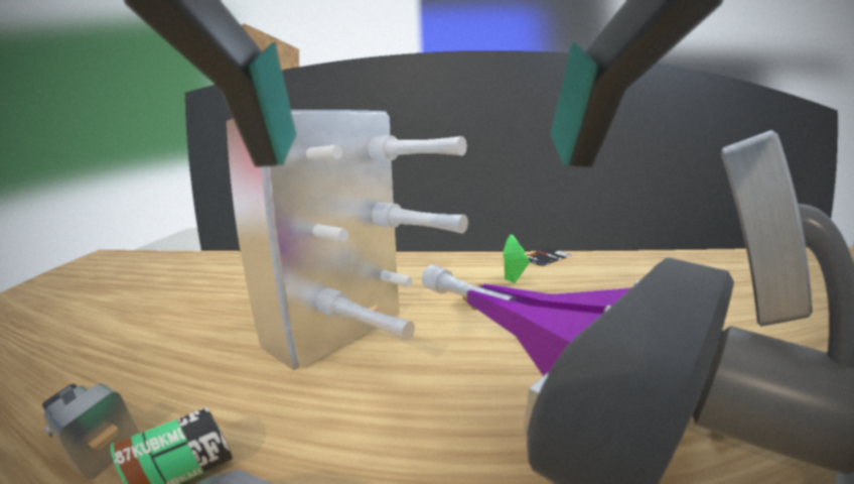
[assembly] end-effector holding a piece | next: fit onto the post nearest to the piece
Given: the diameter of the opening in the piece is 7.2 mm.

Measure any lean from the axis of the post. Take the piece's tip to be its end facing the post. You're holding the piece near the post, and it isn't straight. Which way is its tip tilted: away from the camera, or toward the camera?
away
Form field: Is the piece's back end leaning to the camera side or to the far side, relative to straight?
The back end leans 12° to the camera side.
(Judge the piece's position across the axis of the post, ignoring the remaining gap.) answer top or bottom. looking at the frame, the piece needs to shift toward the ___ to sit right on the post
bottom
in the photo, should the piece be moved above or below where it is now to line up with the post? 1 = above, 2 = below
2
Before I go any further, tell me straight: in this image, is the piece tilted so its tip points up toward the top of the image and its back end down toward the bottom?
Yes
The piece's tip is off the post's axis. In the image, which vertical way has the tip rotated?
Up
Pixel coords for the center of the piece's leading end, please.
[430, 276]
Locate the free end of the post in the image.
[409, 281]
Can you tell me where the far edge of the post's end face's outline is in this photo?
[412, 282]
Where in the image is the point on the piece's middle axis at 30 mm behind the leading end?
[464, 289]
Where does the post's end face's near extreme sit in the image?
[406, 281]
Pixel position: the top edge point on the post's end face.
[410, 276]
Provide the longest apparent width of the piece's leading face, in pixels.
24 px
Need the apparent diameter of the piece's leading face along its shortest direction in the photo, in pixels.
17 px
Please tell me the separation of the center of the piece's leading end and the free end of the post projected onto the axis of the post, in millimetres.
13.6 mm
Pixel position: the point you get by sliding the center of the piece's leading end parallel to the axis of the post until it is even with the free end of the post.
[413, 272]
